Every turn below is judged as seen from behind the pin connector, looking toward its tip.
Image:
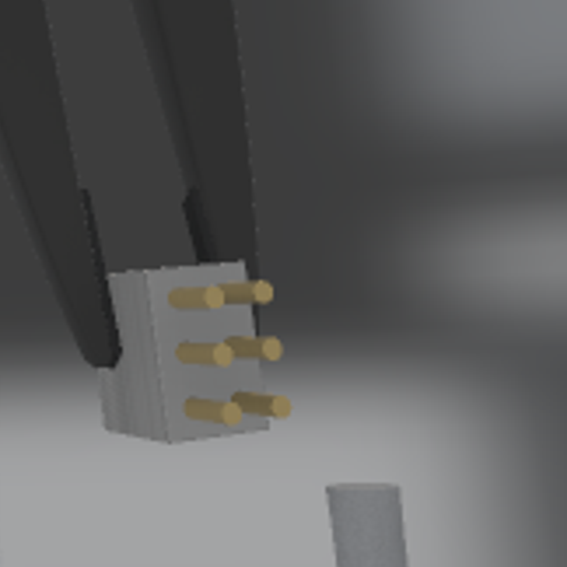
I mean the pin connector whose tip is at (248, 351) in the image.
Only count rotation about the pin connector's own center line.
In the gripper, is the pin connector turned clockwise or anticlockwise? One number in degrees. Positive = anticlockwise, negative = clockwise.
-4

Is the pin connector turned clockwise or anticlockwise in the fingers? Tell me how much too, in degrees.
clockwise, 4 deg
